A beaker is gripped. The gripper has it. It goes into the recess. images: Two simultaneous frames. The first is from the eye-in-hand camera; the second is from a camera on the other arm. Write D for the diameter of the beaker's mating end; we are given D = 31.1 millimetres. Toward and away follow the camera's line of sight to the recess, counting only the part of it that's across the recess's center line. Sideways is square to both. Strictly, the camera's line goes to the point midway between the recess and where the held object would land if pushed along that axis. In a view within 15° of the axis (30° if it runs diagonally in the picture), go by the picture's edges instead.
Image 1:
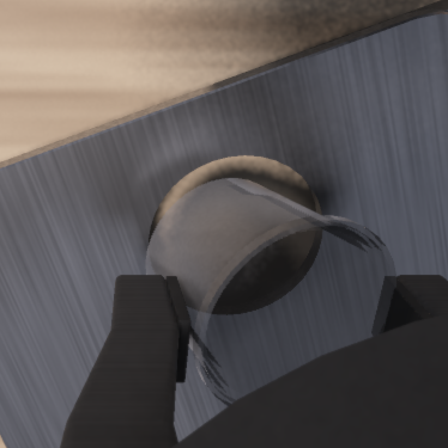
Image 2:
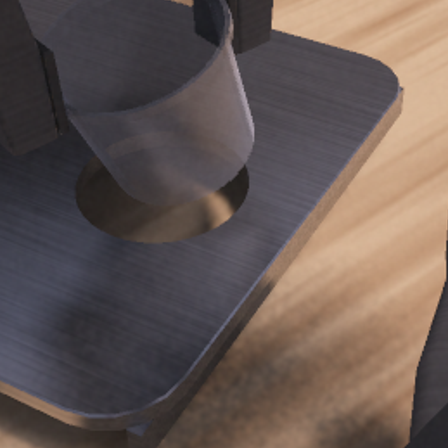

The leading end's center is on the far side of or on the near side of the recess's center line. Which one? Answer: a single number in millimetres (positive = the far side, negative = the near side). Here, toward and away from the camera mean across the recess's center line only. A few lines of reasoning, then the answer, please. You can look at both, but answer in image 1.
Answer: Image 1: leading end at (216, 251), recess at (235, 239)
Image 2: leading end at (183, 146), recess at (163, 183)
Let g be the gap along the axis, d the offset away from image 1's camera, and s the offset to the right in image 1
s ≈ -4.4 mm
In image 1 it looks 0.3 mm out along the axis: 0.45 g + 0.89 d + 0.03 s = 0.3
In image 2 it looks 7.2 mm out along the axis: 0.77 g + 0.31 d - 0.56 s = 7.2
Solving: g = 7.5 mm, d = -3.3 mm
Answer: -3.3

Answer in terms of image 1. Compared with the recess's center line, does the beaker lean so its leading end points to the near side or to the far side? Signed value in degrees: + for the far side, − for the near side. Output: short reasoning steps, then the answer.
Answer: Leading end at (216, 251)
30 mm back along its center line: (299, 323)
If it were straight, that would be at (249, 324)
The difference has a component of 22.7 px to the far side
At about 4.93 px/mm, that's 22.7 / 4.93 = 4.6 mm
Its tail end leans asin(4.6 / 30) = 9° that way, so its leading end points to the near side
Answer: -9

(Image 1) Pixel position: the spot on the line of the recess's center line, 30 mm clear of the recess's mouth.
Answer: (270, 307)

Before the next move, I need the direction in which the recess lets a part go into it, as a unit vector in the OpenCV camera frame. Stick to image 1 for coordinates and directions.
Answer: [0.00, -0.49, 0.87]

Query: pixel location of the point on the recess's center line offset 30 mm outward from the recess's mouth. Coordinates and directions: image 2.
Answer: (148, 62)

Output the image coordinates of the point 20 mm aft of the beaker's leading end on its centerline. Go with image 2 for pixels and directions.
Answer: (150, 79)

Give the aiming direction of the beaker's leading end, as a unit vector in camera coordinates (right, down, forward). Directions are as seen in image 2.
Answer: [0.20, 0.57, 0.80]

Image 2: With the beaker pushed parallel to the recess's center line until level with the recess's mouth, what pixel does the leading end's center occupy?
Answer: (185, 174)

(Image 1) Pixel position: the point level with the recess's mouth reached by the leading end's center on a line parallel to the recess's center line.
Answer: (209, 236)

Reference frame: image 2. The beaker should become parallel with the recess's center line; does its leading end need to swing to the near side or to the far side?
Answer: near side

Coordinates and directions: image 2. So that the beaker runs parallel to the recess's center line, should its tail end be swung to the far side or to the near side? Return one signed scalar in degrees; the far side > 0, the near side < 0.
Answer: 9
